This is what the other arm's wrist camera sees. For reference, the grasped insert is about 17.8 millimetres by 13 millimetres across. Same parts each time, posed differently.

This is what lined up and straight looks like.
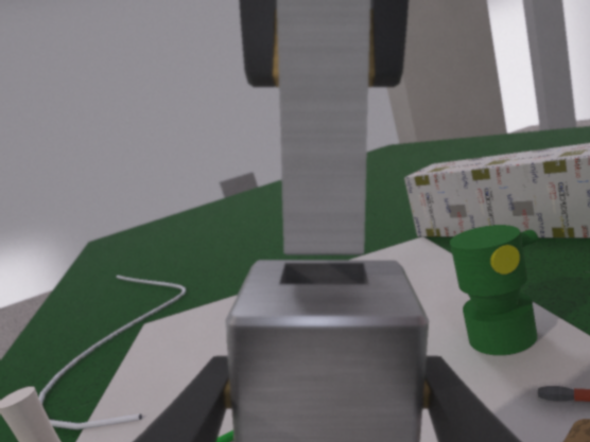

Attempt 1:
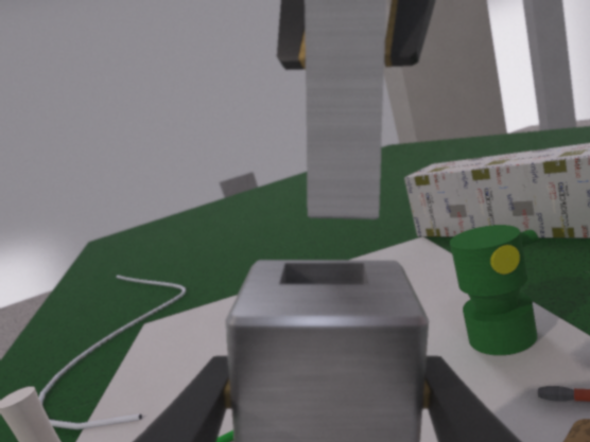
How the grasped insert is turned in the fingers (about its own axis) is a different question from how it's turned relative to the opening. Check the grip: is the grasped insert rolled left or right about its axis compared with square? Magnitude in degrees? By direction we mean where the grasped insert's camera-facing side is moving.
13.5° right
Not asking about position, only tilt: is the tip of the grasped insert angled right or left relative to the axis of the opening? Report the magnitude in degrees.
0.0°
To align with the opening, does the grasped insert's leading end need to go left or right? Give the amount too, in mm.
5 mm left
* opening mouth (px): (324, 273)
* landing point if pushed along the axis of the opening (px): (343, 255)
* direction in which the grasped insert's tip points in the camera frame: [0.00, 0.96, 0.29]
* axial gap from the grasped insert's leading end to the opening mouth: 12 mm

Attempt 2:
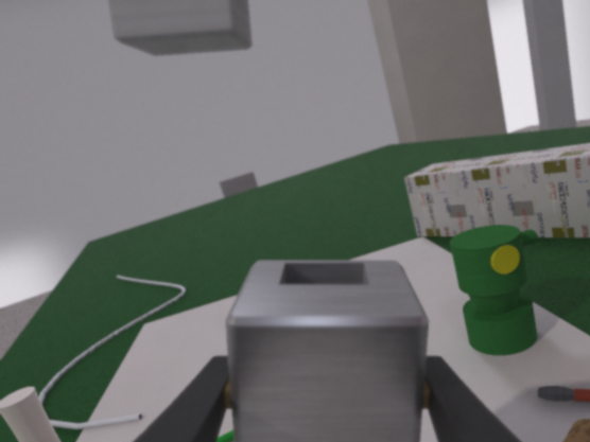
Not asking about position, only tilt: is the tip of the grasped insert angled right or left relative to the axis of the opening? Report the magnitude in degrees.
2.7° right
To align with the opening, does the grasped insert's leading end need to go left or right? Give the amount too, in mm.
24 mm right
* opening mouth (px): (324, 273)
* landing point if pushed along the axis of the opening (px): (210, 314)
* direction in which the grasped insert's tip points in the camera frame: [0.05, 0.97, 0.25]
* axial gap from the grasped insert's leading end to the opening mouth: 47 mm

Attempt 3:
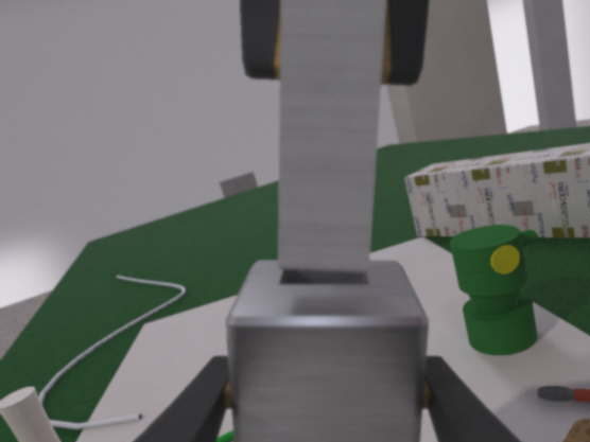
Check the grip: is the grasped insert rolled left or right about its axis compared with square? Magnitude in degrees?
2.8° left
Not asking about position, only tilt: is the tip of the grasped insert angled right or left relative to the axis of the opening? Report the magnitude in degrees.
2.2° left
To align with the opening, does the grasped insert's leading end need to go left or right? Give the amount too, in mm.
0 mm
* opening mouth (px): (324, 273)
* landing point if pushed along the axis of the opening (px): (324, 293)
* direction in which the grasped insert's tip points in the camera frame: [-0.04, 0.97, 0.25]
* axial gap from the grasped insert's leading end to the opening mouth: 7 mm
